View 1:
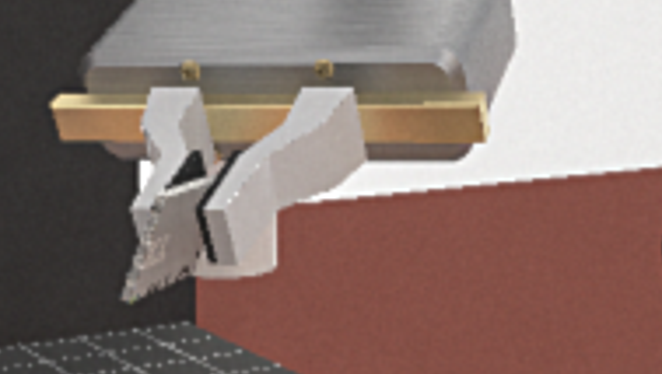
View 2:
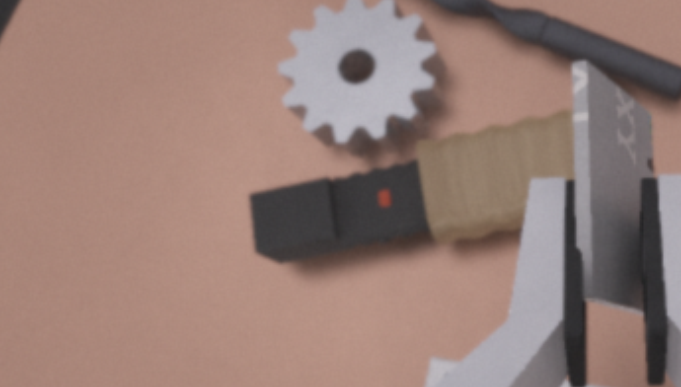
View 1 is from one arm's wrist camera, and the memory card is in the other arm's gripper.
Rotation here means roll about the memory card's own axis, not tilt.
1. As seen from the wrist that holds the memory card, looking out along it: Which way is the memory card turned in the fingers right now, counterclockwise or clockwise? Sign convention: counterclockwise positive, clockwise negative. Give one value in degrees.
23
